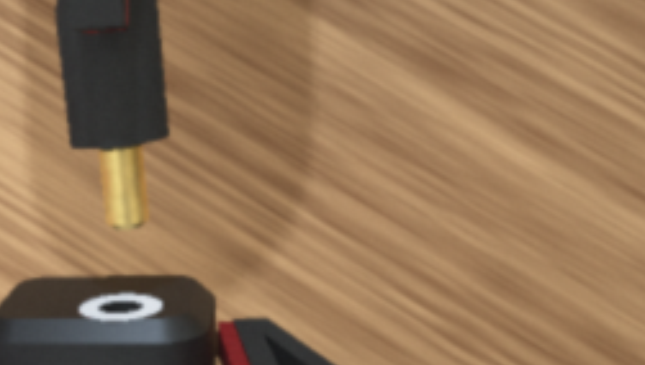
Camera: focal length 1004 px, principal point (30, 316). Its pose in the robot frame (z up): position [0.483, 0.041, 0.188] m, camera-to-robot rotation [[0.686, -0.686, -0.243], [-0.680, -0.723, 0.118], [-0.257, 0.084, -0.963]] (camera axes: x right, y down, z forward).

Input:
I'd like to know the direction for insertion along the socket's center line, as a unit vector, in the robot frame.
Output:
[-0.67, -0.71, -0.23]
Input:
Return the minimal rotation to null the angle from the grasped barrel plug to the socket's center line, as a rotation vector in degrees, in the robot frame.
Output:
[1, 0, -3]
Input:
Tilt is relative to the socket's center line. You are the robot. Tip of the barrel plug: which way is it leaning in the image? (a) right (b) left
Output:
a
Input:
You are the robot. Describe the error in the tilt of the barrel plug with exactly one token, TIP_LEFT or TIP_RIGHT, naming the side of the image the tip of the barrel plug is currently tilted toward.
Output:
TIP_RIGHT
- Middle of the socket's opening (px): (120, 307)
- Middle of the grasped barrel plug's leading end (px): (128, 226)
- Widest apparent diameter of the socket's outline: 46 px
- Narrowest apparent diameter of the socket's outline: 14 px
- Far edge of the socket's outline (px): (120, 300)
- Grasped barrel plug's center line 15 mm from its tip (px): (116, 108)
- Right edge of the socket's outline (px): (143, 305)
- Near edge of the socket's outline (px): (121, 314)
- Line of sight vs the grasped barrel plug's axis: 78°
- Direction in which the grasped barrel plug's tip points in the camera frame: [0.13, 0.95, 0.29]
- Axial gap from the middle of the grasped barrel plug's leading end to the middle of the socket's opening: 9.8 mm
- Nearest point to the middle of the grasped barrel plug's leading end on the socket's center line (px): (116, 232)
